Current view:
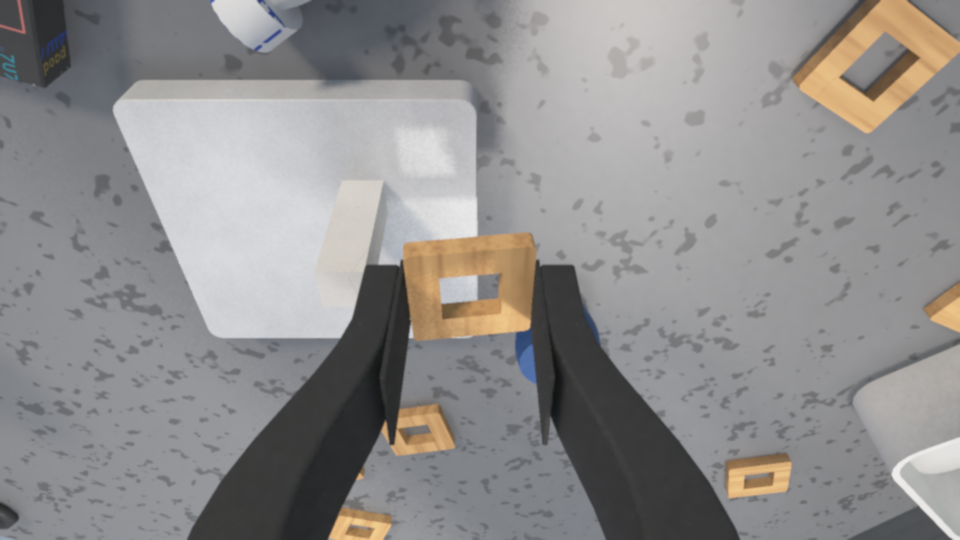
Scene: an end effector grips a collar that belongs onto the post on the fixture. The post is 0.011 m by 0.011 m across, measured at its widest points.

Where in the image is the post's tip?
(342, 289)

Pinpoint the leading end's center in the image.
(469, 281)

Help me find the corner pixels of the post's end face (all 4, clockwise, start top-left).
(314, 271), (364, 271), (370, 307), (322, 307)

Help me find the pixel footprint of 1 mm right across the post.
4.5

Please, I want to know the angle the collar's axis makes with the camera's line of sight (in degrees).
47 degrees

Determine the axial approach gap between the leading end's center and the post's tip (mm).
2.5 mm

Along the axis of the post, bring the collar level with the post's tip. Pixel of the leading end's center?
(469, 273)

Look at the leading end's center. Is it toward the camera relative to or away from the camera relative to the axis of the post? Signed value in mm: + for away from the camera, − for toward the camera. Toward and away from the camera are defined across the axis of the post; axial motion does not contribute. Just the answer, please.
-10.1

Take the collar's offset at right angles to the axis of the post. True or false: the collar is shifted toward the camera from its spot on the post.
True

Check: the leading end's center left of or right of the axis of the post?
Right

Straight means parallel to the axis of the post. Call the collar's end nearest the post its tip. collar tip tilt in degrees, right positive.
-7

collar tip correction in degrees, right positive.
7

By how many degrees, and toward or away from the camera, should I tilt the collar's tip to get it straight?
3 degrees, away from the camera.

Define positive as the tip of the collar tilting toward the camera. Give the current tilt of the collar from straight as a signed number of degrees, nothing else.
3

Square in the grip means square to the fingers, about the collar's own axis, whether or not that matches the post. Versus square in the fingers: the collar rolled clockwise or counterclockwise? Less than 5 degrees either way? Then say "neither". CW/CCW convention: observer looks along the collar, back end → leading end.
neither

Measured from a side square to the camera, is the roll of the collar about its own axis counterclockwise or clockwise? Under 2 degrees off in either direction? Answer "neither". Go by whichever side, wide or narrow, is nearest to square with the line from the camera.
Clockwise
